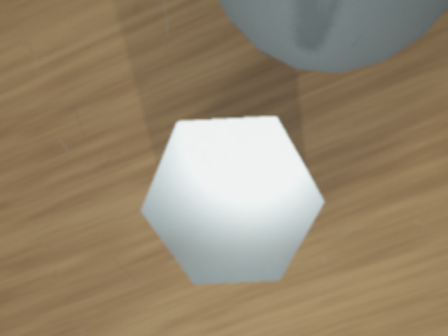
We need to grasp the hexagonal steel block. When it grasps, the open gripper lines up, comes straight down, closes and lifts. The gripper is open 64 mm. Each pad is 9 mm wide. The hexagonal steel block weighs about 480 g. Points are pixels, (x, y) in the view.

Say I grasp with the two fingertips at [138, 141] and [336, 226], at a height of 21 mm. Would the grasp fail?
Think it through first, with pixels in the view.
Way in: clear.
The fingers overlap it by 17 mm from their tips.
Width at the pads: 43 mm
Once gripped, the pads press on it about 5° from head-on.
Weight: about 480 g
Center of mass: [234, 196], 4 mm horizontally from the middle of where it's gripped
The pads can hold that.
Answer: No
